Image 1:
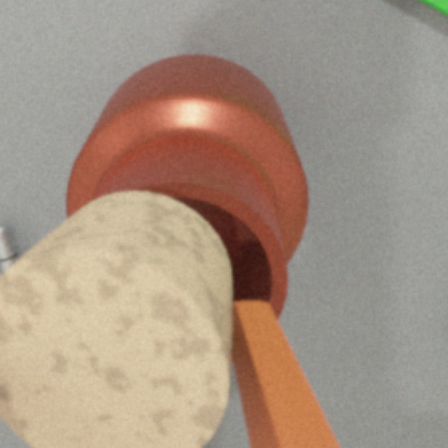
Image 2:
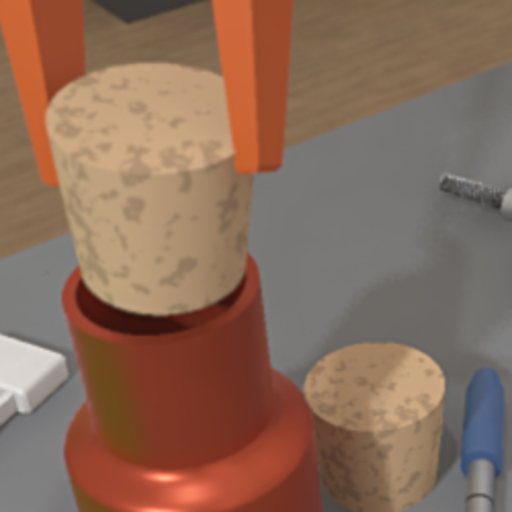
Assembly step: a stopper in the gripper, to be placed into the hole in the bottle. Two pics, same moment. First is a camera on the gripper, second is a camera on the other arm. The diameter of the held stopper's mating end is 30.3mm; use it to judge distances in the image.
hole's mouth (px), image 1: (174, 283)
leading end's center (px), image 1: (138, 276)
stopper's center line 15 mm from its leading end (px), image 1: (116, 320)
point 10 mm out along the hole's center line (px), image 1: (171, 311)
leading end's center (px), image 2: (163, 262)
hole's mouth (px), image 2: (161, 284)
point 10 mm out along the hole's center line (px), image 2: (152, 236)
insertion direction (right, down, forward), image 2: [0.03, 0.73, 0.68]
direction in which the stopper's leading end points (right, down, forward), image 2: [-0.07, 0.69, 0.72]
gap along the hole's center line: 9.4 mm
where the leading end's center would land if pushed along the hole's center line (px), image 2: (172, 307)
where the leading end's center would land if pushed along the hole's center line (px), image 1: (143, 251)
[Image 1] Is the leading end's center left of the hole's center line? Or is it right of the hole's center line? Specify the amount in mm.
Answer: 5.8 mm left
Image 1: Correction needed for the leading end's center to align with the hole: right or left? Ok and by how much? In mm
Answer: 5.8 mm right
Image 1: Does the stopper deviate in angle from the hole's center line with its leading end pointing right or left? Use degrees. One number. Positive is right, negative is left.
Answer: 7
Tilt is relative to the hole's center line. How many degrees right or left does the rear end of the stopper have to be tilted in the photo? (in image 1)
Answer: 7° right.
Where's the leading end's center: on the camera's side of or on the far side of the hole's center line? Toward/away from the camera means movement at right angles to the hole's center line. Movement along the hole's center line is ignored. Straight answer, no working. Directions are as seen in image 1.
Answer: camera's side
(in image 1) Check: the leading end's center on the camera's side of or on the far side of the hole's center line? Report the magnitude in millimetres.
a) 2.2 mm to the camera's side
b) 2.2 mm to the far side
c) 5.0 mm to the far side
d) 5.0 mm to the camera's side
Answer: d
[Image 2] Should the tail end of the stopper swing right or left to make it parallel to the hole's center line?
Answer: left
